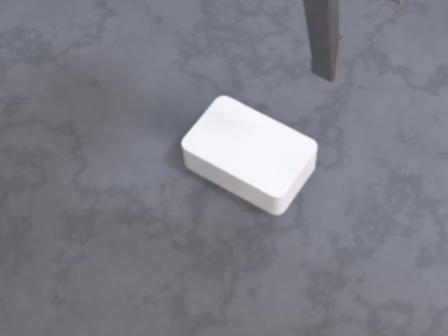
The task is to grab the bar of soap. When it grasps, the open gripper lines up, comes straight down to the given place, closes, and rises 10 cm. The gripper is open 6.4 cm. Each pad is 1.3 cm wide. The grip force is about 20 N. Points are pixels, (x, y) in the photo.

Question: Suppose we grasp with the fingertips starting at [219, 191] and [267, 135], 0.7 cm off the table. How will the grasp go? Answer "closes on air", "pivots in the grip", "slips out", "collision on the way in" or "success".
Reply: collision on the way in
